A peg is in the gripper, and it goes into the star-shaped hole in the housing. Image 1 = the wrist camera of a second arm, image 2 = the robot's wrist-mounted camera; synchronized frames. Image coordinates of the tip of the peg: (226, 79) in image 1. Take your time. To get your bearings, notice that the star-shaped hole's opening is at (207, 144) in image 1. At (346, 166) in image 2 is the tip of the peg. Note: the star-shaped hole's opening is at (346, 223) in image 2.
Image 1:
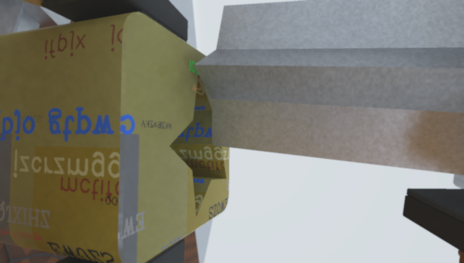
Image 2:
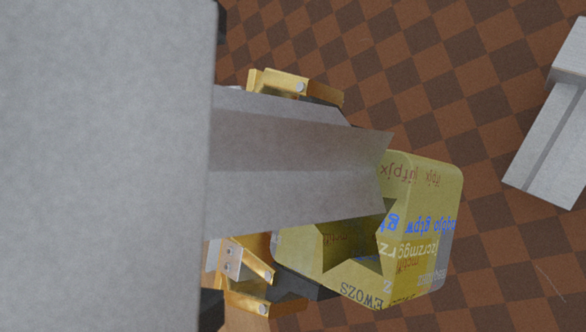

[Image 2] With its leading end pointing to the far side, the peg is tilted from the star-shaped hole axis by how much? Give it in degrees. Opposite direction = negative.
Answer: -1

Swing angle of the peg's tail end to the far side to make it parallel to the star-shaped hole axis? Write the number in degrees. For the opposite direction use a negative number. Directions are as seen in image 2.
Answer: -1

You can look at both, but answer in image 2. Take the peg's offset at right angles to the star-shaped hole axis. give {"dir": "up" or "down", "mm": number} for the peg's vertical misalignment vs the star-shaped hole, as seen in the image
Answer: {"dir": "up", "mm": 20.4}

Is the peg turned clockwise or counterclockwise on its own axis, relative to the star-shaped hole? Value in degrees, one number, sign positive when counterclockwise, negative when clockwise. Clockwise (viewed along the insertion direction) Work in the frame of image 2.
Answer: 2

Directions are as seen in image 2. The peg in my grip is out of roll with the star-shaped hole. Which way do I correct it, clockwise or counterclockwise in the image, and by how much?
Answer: Clockwise, by 2°.

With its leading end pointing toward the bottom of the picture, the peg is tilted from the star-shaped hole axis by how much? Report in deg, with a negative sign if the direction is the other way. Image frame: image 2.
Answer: -5

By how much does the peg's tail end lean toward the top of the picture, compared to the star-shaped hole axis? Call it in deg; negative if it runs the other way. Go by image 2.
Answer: -5

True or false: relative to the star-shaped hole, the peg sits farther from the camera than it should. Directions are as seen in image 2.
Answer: False

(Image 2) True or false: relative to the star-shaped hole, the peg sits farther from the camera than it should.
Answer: False
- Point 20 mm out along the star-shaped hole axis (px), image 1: (268, 145)
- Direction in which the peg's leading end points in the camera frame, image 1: [-0.94, -0.09, 0.34]
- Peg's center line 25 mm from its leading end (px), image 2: (295, 166)
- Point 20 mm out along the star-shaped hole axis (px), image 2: (310, 225)
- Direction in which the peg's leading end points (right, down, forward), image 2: [0.72, 0.01, 0.70]
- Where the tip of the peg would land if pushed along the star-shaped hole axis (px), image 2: (356, 168)
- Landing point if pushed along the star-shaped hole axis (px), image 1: (208, 81)

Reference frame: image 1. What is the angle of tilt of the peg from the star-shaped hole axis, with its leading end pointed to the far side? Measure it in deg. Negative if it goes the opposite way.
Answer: 1

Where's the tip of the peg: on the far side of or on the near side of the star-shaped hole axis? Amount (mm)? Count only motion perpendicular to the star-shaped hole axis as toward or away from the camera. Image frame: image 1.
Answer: 2.3 mm to the far side

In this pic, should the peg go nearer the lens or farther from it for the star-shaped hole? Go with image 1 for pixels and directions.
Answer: Nearer
